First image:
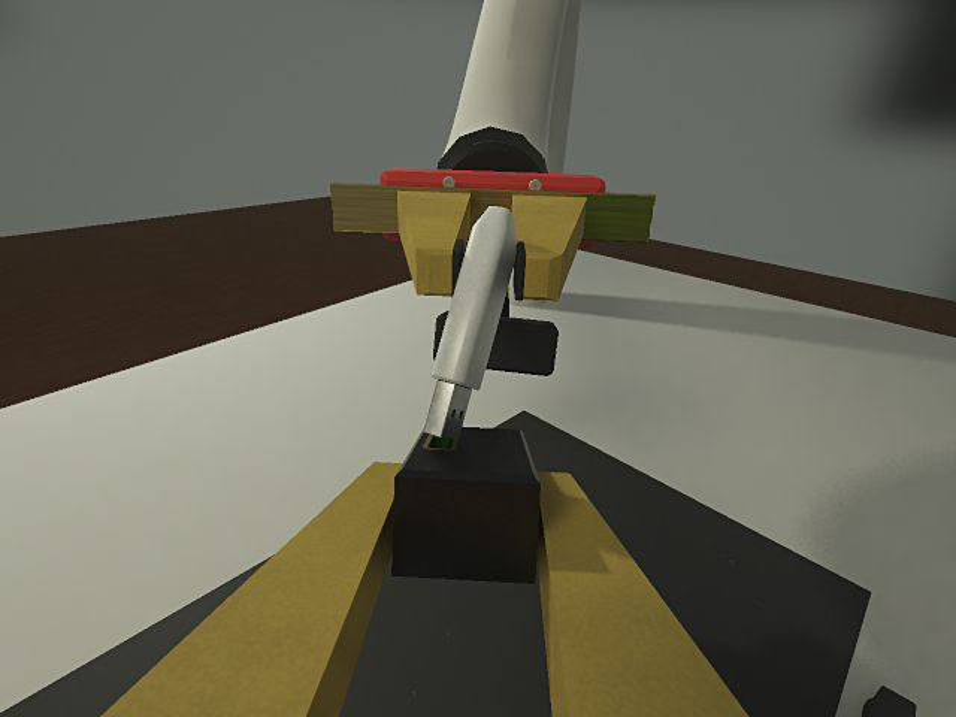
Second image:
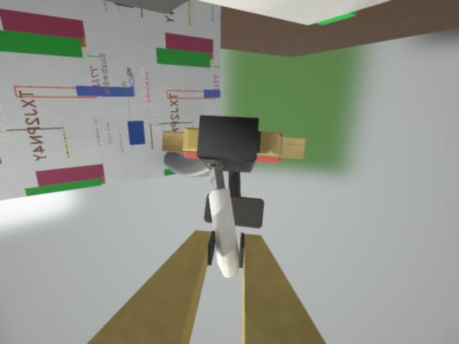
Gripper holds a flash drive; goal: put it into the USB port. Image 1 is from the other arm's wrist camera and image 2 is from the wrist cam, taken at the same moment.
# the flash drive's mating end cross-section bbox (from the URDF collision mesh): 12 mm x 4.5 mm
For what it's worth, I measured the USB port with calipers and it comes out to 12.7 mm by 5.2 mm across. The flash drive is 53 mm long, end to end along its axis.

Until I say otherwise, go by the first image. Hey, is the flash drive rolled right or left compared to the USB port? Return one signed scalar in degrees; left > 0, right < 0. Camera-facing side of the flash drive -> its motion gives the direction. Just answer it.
18
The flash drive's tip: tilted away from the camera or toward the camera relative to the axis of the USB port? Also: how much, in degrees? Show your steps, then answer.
If it were straight, the flash drive would be seen about 77° from end-on
It's seen about 85° from end-on
Its rear end leans 85 - 77 = 8° away from the camera, so its tip points toward the camera
=> toward, 8 deg
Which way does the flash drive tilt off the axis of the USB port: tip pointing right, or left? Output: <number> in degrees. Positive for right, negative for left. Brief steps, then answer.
Tip at (441, 435)
50 mm back along its center line: (499, 225)
If it were straight, that would be at (450, 209)
The difference has a component of 51.5 px right
At about 4.45 px/mm, that's 51.5 / 4.45 = 11.6 mm
Its rear end leans asin(11.6 / 50) = 13° that way, so its tip points left
=> -13
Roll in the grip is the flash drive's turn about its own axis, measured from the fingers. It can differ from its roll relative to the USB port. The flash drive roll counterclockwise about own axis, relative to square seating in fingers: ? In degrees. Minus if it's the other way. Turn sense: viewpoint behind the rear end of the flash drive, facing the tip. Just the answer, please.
-17
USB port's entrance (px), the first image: (441, 441)
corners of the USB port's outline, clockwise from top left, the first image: (433, 435), (454, 436), (451, 449), (427, 447)
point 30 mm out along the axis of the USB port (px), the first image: (446, 309)
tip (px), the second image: (215, 169)
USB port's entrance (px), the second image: (215, 165)
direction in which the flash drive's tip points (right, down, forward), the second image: [-0.15, -0.96, 0.25]
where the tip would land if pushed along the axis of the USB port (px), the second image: (215, 166)
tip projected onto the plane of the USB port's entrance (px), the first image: (441, 443)
